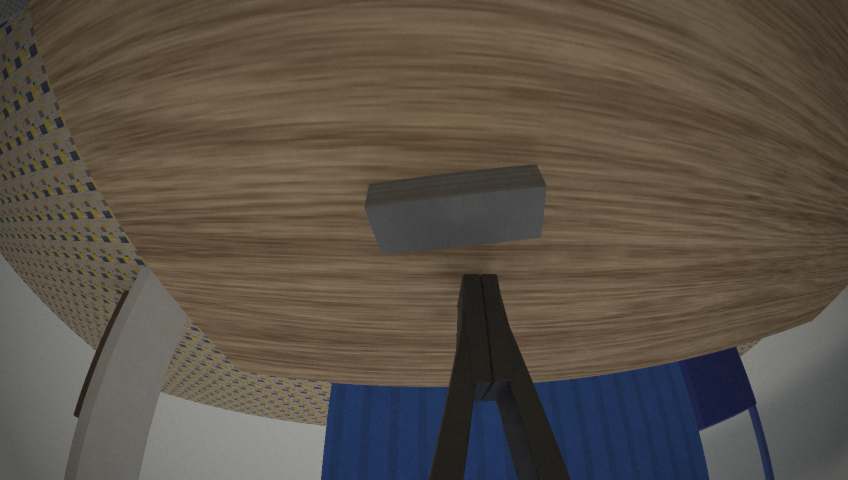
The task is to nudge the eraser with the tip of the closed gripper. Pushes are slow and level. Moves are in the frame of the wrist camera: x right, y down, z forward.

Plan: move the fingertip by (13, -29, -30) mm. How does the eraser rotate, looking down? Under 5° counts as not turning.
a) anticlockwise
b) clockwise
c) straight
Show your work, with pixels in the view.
The push goes from (476, 290) to (534, 209).
In the view, it goes mostly up.
The center of mass is at (457, 210).
The push's line passes right of the center of mass.
Pushing up, right of the center of mass, turns it counterclockwise.
Answer: a

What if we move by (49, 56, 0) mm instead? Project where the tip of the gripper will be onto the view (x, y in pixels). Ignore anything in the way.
(577, 407)

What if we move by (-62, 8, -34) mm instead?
(286, 330)

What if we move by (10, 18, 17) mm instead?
(492, 324)

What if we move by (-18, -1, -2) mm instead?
(429, 288)
